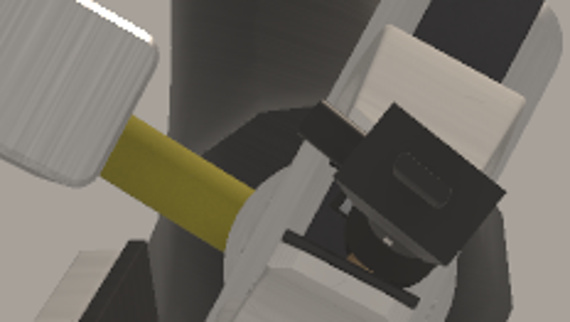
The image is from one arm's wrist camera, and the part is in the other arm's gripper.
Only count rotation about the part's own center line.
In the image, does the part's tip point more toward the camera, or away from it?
toward

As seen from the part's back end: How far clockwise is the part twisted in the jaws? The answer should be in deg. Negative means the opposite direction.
-11

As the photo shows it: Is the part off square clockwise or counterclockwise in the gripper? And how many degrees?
11° clockwise

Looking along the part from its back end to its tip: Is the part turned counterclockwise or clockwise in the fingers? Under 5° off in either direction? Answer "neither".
counterclockwise

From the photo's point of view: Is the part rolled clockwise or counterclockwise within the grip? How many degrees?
11° clockwise
